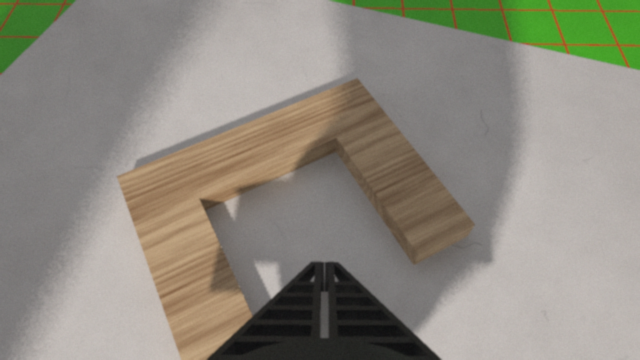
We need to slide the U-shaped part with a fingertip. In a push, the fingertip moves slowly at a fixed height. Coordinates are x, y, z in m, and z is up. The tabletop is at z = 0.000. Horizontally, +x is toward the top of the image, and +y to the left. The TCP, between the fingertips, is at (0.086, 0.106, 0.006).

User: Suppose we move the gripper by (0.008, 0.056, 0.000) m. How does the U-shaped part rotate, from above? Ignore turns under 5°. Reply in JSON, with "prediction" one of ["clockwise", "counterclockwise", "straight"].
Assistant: {"prediction": "clockwise"}

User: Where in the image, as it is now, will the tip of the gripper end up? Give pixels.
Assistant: (180, 248)

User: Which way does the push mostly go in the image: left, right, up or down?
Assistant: left

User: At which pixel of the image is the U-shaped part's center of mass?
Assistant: (281, 190)

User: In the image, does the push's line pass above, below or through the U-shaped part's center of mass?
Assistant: Below it
